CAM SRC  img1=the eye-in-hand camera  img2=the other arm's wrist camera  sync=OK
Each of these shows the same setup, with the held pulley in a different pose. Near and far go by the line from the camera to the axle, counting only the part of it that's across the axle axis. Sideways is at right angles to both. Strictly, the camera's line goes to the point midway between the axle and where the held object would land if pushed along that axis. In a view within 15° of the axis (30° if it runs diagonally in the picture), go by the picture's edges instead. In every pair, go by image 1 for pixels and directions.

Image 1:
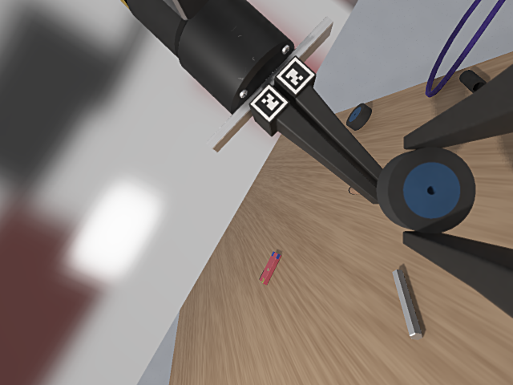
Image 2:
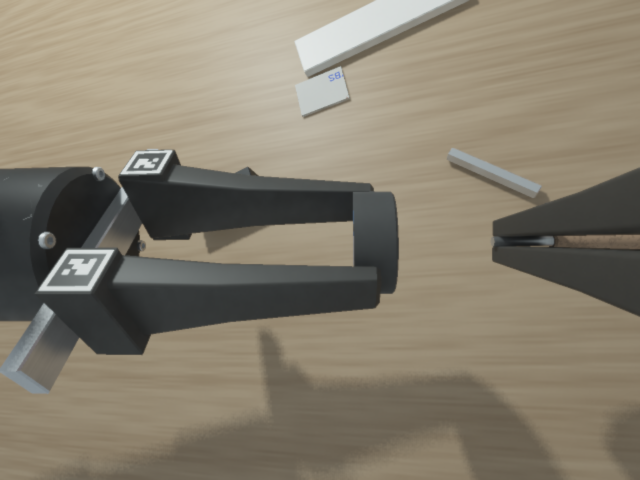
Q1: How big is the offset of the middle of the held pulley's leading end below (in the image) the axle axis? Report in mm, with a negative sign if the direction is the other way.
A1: 0

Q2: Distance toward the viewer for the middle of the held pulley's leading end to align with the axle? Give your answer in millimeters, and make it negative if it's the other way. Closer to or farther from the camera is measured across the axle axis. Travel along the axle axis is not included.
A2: 0

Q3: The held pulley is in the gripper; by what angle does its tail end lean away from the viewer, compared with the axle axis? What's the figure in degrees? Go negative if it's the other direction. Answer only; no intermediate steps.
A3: 0
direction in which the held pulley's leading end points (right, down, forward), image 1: [0.03, -0.01, 1.00]

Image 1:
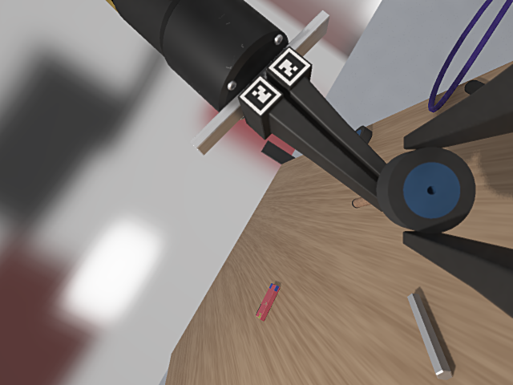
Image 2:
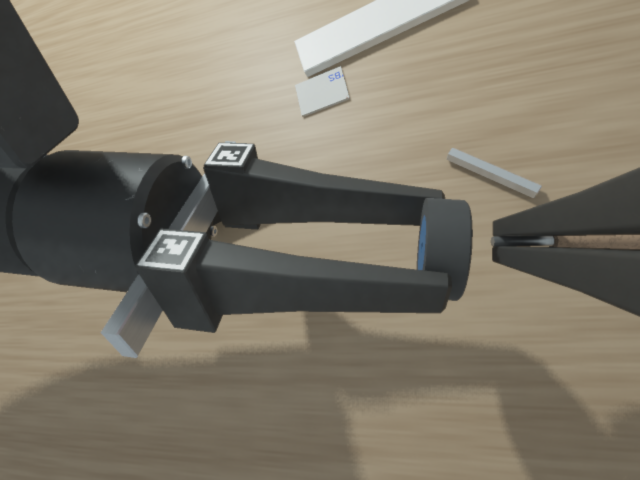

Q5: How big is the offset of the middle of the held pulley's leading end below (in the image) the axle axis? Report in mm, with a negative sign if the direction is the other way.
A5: 2

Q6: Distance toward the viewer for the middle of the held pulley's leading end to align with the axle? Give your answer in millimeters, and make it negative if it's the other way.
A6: 5
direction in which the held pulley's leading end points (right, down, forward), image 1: [0.03, -0.01, 1.00]

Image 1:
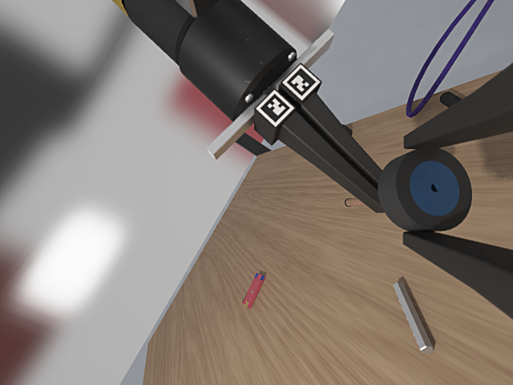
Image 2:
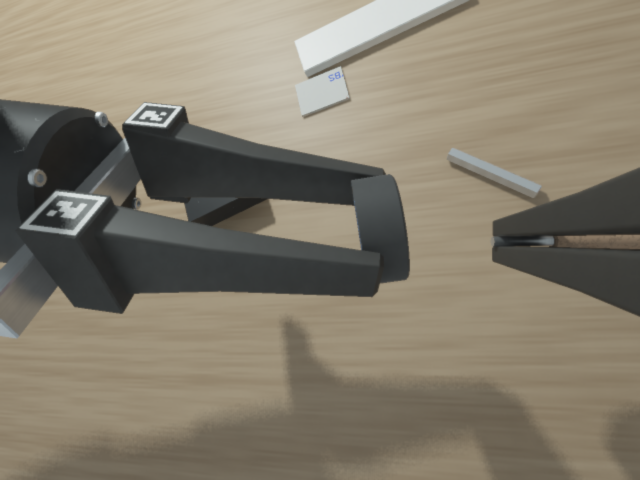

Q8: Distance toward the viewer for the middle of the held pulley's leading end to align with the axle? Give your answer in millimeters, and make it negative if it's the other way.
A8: -7

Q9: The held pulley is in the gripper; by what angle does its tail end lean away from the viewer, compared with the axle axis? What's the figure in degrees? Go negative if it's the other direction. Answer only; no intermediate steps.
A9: 7
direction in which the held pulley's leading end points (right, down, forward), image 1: [-0.18, 0.17, 0.97]

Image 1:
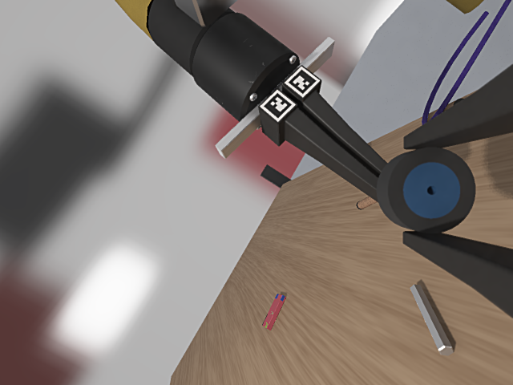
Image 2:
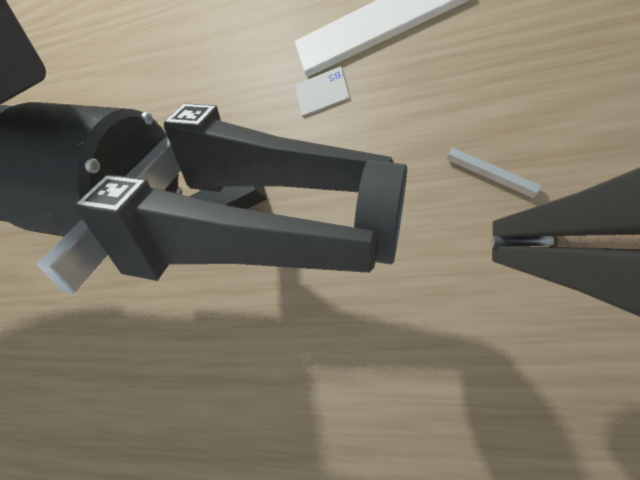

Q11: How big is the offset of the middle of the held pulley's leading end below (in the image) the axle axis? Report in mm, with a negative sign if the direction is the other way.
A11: 5

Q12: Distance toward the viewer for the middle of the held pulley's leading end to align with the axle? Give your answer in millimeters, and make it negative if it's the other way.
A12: -8

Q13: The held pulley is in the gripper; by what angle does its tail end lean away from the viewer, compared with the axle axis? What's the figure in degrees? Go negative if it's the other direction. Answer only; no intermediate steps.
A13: -5
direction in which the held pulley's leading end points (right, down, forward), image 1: [0.03, -0.01, 1.00]

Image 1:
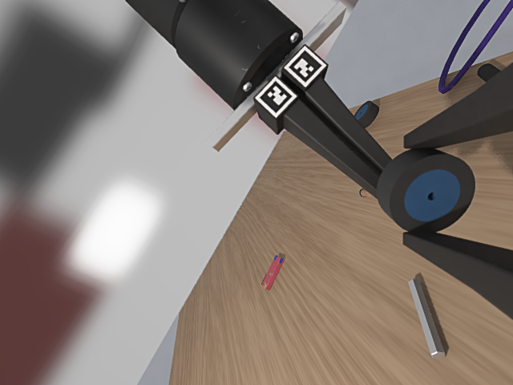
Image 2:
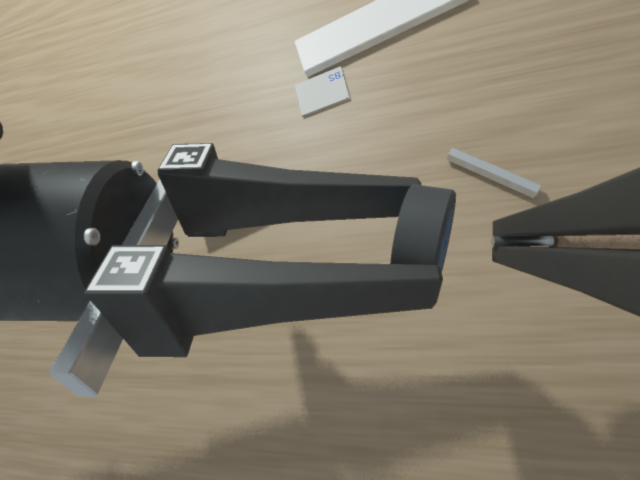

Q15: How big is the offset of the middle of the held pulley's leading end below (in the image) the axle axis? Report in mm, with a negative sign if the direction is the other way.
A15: -4

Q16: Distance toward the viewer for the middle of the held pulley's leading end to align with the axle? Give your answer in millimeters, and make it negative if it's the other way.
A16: -4

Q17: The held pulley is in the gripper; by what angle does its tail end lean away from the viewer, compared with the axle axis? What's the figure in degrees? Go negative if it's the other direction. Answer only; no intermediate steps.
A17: 4
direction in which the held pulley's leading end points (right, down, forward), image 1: [-0.05, -0.37, 0.93]

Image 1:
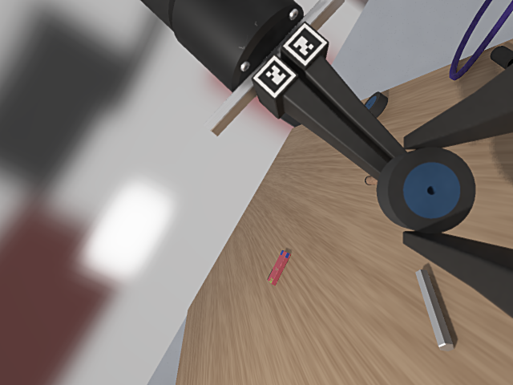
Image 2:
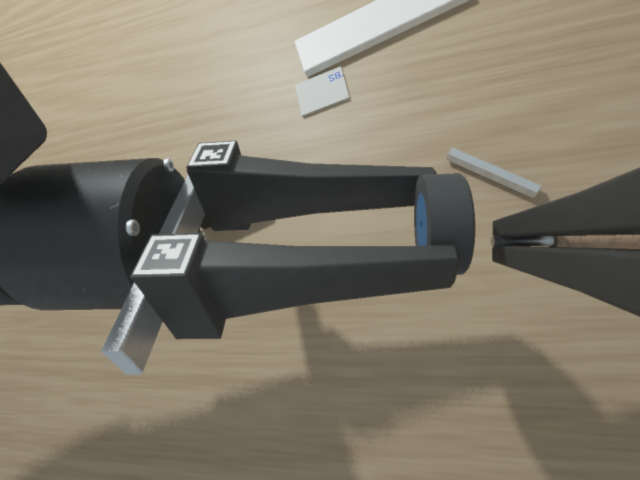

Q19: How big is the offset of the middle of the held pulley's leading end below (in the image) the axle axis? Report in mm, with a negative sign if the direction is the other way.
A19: 7

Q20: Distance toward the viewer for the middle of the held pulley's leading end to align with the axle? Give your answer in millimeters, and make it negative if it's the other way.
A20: -2

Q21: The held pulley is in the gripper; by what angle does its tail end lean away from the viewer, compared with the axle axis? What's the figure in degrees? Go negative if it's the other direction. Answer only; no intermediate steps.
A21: 2
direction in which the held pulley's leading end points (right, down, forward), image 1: [0.03, -0.01, 1.00]
